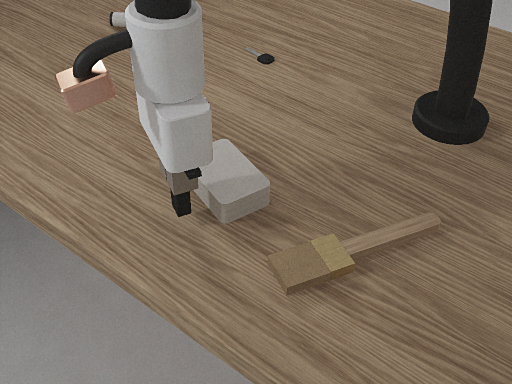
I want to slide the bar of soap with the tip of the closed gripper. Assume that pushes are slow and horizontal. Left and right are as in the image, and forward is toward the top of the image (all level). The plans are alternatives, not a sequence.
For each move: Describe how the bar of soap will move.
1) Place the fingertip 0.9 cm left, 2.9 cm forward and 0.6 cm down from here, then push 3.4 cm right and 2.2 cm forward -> It slides, and turns clockwise by about 15° (seen from above).
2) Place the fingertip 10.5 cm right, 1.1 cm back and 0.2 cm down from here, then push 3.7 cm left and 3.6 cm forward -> It slides along with almost no turn.
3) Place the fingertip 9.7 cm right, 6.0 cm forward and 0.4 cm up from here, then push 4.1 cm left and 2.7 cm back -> It slides, and turns clockwise by about 25° (seen from above).
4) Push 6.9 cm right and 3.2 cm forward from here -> It slides, and turns counterclockwise by about 45° (seen from above).
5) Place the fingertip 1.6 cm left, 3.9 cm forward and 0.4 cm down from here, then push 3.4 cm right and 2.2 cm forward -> It slides, and turns clockwise by about 20° (seen from above).
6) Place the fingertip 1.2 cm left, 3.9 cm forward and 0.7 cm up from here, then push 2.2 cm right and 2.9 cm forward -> It slides, and turns clockwise by about 20° (seen from above).
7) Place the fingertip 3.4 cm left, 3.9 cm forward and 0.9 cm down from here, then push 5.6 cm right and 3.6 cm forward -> It slides, and turns clockwise by about 30° (seen from above).
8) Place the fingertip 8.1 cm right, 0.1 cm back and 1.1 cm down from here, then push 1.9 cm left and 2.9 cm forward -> It slides along with almost no turn.
